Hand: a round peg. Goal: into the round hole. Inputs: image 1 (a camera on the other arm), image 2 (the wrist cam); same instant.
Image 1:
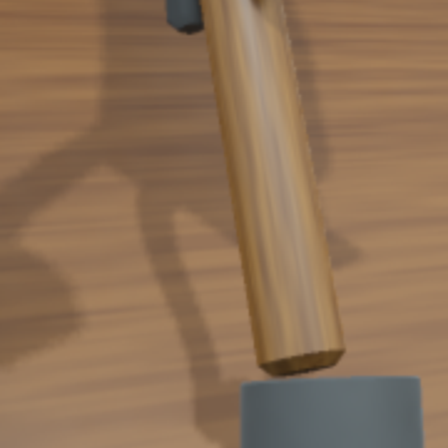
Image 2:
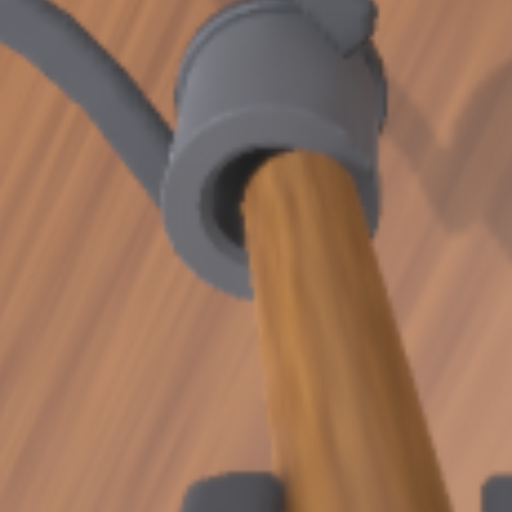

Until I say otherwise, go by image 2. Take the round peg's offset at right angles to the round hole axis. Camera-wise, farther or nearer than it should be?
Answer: Nearer

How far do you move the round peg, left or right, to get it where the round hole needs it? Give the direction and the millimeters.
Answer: 3.1 mm left

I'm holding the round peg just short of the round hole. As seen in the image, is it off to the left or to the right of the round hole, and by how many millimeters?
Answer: To the right, 3.1 mm

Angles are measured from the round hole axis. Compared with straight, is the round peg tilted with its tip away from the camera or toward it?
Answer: It's tilted with its tip away from the camera.

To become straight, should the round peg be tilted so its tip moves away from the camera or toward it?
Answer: It should be tilted so its tip moves toward the camera.

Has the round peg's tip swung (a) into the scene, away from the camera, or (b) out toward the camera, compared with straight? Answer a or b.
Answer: a

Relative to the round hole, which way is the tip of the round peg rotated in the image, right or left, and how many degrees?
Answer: Left, 6 degrees

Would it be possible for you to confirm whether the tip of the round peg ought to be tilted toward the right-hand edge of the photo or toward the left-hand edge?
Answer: It ought to be tilted toward the right-hand edge.
